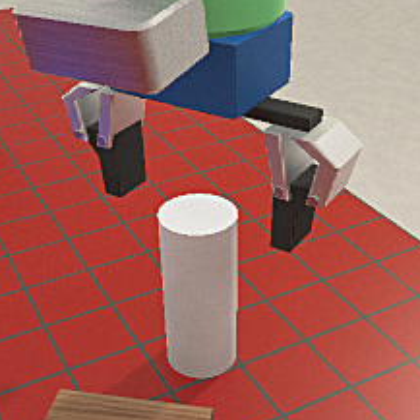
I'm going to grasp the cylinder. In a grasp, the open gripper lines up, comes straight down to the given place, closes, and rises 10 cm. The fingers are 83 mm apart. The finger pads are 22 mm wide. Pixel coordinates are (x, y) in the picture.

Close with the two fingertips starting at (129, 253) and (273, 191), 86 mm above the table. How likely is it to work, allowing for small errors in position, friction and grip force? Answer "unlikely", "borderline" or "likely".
borderline
